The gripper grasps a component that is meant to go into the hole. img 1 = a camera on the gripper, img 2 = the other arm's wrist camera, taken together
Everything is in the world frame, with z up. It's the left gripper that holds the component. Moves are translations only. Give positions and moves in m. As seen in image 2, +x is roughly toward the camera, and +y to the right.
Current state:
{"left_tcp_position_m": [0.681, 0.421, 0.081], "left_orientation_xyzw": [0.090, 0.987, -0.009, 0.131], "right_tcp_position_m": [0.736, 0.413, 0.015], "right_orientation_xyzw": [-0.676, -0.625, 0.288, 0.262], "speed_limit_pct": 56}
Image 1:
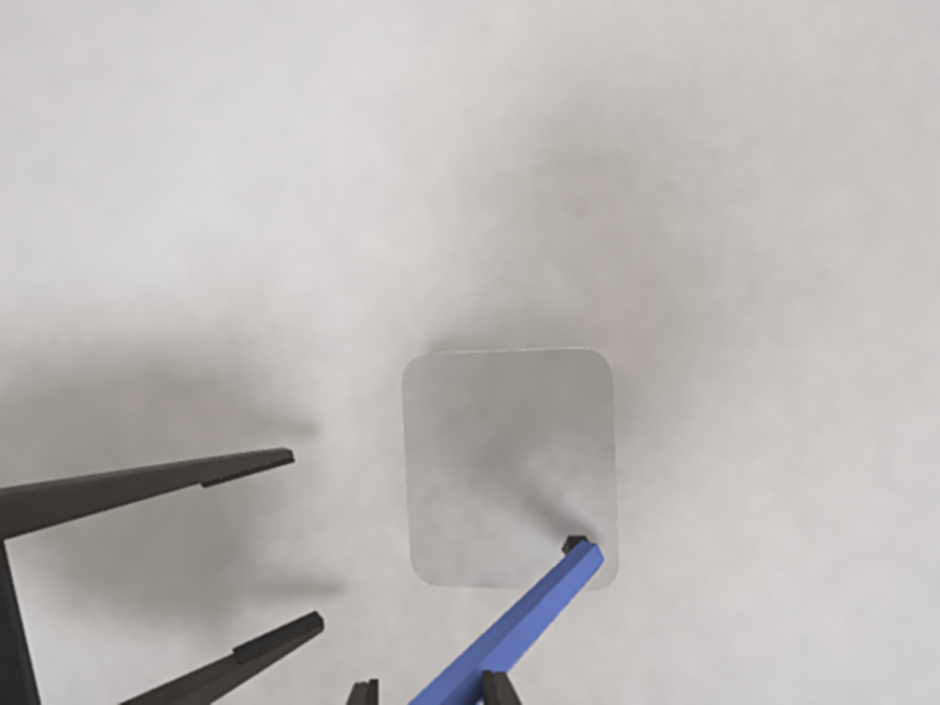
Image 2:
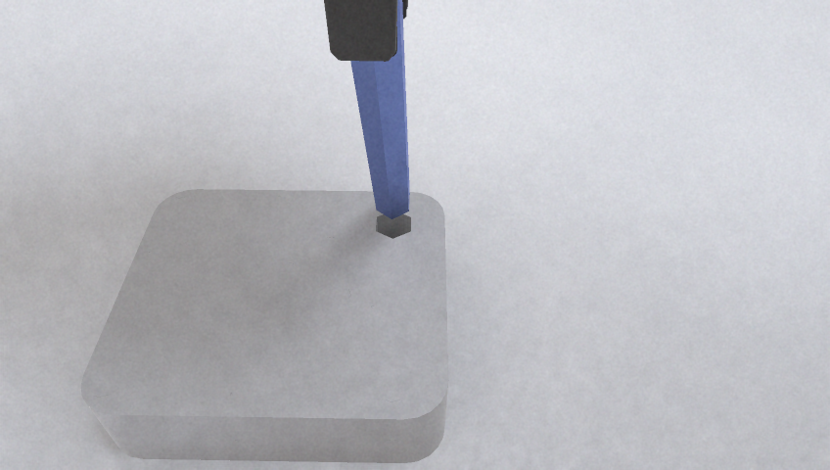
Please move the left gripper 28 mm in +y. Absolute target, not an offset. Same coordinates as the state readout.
[0.681, 0.449, 0.081]
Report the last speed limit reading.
56%
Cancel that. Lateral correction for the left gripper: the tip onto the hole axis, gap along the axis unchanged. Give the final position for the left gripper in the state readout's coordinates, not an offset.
[0.684, 0.421, 0.081]
